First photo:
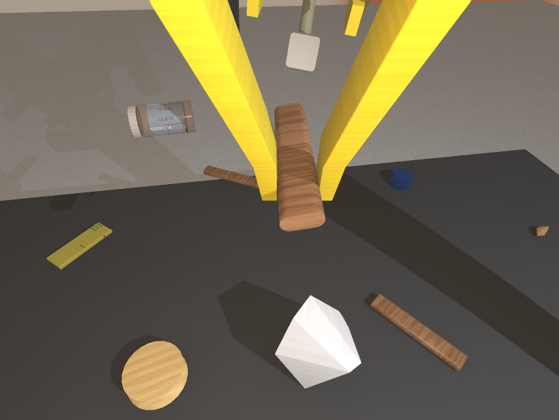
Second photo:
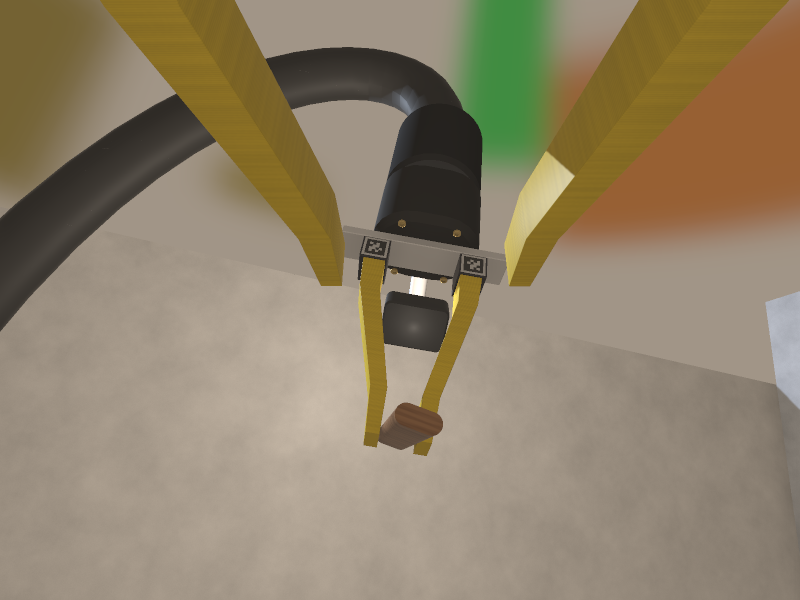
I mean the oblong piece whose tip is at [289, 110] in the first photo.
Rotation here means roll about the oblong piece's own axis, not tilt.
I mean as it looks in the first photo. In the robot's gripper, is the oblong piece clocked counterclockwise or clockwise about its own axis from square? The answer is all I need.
Counterclockwise

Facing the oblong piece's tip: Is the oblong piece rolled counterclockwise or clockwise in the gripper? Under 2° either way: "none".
Clockwise

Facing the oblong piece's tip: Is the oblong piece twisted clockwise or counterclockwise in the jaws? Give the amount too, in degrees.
Clockwise, 10°
